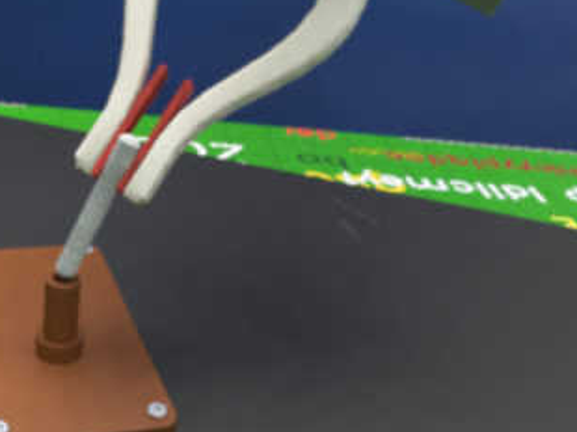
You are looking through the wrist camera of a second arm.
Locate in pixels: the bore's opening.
(63, 278)

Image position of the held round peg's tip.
(63, 272)

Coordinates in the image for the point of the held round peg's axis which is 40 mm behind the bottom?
(123, 154)

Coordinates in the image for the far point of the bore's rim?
(63, 272)

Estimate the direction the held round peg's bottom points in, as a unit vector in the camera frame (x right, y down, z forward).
[-0.44, 0.83, 0.35]

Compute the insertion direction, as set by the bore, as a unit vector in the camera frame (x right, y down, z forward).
[-0.10, 0.91, 0.41]

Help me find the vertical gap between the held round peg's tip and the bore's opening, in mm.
1.8 mm

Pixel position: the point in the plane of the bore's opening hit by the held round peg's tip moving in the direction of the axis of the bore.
(63, 278)

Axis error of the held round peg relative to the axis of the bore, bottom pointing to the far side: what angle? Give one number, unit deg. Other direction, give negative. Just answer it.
0

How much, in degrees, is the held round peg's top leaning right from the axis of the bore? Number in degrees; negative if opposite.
+20

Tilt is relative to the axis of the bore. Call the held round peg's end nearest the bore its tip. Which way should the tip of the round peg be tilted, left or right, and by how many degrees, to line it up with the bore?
Right, 20 degrees

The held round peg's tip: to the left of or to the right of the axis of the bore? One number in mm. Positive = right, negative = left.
+0.1

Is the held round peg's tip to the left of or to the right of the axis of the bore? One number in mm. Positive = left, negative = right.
-0.1
